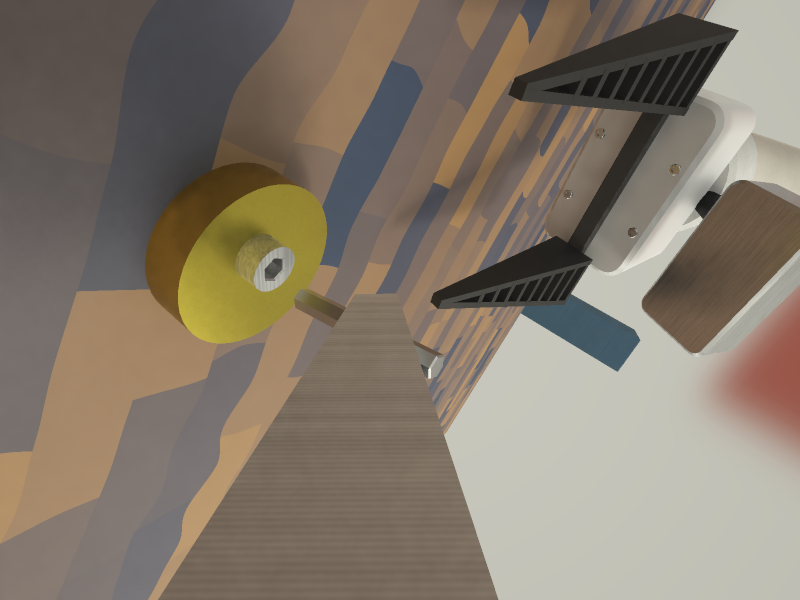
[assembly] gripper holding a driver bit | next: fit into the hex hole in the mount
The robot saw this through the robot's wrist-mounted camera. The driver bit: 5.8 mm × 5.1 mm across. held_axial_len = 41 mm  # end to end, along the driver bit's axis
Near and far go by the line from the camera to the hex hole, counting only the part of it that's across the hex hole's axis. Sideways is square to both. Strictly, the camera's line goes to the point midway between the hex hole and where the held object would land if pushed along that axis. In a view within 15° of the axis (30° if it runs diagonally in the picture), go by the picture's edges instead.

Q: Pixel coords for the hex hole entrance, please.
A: [275, 269]
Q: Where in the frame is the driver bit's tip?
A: [301, 298]
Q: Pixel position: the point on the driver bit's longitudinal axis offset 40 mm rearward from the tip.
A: [432, 364]
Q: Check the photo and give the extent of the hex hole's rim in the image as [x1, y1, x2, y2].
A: [266, 259, 283, 279]
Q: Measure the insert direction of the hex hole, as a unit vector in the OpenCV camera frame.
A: [-0.78, -0.52, 0.35]
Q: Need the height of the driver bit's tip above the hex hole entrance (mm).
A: 9.5 mm
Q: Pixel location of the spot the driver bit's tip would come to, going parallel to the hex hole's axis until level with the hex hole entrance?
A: [275, 278]
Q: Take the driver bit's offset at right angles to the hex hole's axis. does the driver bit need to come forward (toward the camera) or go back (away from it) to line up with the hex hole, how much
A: forward, 2.7 mm
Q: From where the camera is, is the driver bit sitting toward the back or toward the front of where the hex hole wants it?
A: back
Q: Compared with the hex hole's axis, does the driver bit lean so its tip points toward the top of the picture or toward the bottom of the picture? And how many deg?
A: down, 7 degrees
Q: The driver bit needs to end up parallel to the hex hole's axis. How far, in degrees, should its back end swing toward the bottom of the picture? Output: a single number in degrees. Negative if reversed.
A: +7
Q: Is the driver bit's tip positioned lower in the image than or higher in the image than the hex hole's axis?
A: lower
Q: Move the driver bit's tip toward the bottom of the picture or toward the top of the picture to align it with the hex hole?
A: up
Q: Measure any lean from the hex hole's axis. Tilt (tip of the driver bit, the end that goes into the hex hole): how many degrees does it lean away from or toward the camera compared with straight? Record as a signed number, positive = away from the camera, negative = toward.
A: 12°
